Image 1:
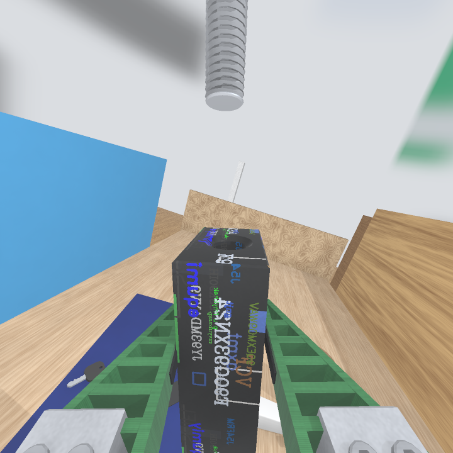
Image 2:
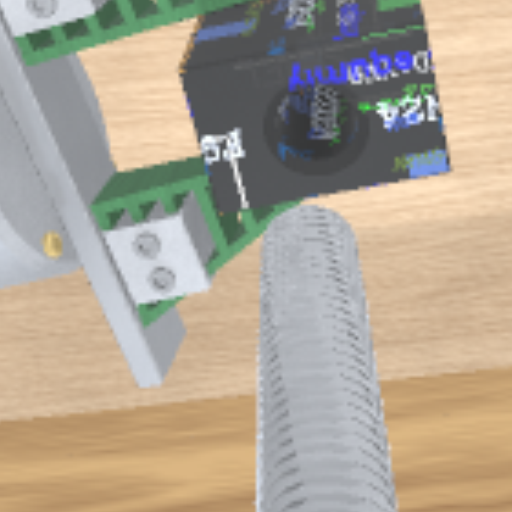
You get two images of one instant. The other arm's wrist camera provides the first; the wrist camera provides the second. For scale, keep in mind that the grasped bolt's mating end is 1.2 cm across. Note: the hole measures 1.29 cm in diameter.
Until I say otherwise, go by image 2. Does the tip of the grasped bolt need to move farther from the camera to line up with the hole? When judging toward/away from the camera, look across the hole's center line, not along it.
Yes
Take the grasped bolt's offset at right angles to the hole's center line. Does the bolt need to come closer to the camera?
No.
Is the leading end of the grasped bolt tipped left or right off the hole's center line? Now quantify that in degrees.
Left, 3 degrees
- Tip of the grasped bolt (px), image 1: (224, 103)
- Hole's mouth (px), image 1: (229, 241)
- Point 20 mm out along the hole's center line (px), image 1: (230, 184)
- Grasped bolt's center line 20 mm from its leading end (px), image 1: (226, 27)
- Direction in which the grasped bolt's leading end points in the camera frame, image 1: [-0.03, 0.98, 0.18]
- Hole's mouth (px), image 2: (316, 128)
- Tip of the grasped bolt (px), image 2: (308, 246)
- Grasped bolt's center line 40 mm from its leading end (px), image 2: (323, 456)
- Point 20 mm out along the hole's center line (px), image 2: (313, 181)
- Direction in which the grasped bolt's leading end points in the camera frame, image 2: [-0.05, -0.42, 0.91]
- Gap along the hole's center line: 44.0 mm
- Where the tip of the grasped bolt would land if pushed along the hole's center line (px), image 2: (315, 113)
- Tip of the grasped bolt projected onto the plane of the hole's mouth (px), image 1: (222, 240)
